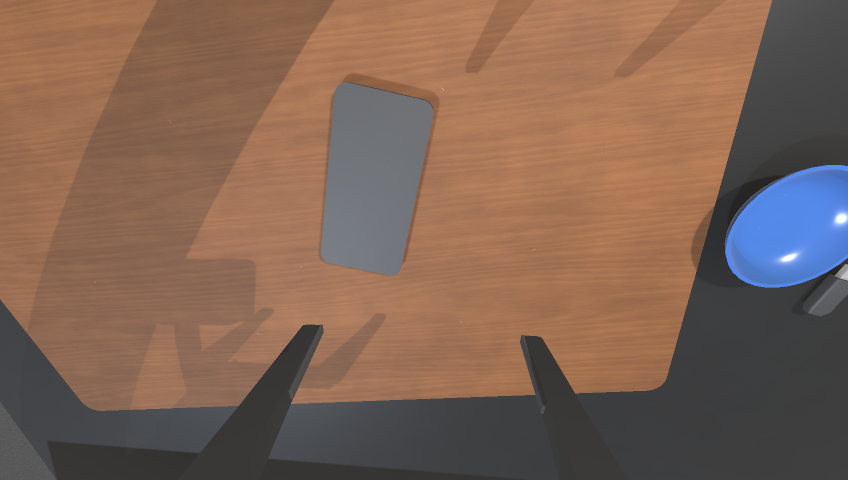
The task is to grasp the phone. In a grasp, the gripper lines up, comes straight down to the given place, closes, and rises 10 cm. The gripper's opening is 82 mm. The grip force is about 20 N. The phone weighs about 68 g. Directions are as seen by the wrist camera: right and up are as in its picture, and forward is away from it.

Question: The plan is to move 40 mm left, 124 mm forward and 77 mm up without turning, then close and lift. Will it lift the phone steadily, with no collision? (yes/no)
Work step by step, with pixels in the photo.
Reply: Open fingertips: [319, 188] and [423, 192]
Their height above the table: 5 mm
Way in: clear.
The fingers overlap it by 3 mm from their tips.
Width at the pads: 70 mm
Once gripped, the pads press on it about 10° from head-on.
Weight: about 68 g
Center of mass: [372, 189], 1 mm horizontally from the middle of where it's gripped
The pads can hold that.
Answer: yes

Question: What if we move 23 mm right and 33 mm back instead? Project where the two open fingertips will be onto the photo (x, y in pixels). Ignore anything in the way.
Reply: [363, 355] and [623, 369]

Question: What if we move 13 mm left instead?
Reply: [292, 328] and [488, 338]
